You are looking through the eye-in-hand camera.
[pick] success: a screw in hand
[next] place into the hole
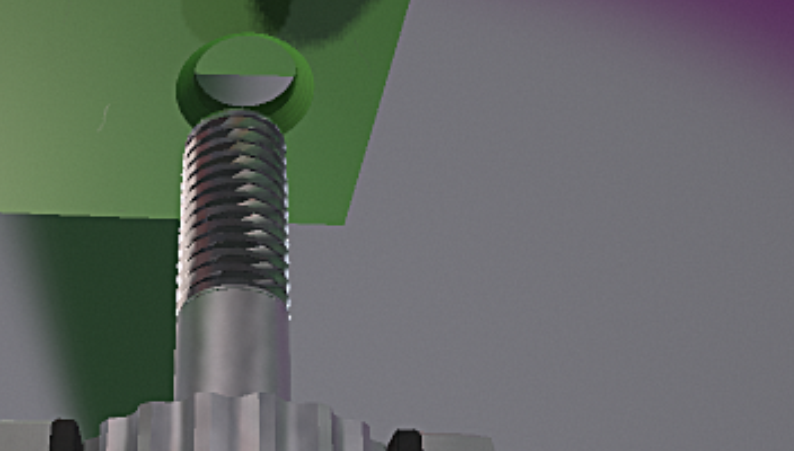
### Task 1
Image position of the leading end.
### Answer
(234, 147)

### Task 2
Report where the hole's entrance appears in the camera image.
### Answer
(244, 93)

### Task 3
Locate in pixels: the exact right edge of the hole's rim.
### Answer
(296, 93)

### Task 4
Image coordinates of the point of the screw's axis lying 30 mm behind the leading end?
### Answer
(232, 369)

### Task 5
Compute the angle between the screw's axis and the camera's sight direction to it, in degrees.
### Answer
44°

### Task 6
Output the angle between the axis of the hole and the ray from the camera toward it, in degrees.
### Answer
43°

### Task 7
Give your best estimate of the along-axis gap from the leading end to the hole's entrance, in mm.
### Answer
9 mm

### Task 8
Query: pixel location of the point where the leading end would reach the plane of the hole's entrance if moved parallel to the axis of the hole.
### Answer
(236, 89)

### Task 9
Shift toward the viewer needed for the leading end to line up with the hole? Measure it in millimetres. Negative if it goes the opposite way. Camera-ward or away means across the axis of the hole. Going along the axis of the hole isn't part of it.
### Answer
-1

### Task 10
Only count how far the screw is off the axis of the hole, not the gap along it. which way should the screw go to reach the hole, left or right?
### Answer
right

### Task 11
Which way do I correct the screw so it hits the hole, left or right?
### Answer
right

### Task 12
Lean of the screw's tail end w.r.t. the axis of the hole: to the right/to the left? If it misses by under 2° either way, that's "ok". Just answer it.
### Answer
ok

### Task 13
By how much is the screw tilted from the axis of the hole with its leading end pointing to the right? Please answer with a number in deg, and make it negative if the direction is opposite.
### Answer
-1

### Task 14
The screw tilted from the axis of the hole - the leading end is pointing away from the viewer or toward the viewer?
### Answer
Away

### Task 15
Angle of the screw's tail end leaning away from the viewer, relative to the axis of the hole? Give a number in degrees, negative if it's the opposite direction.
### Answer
-3
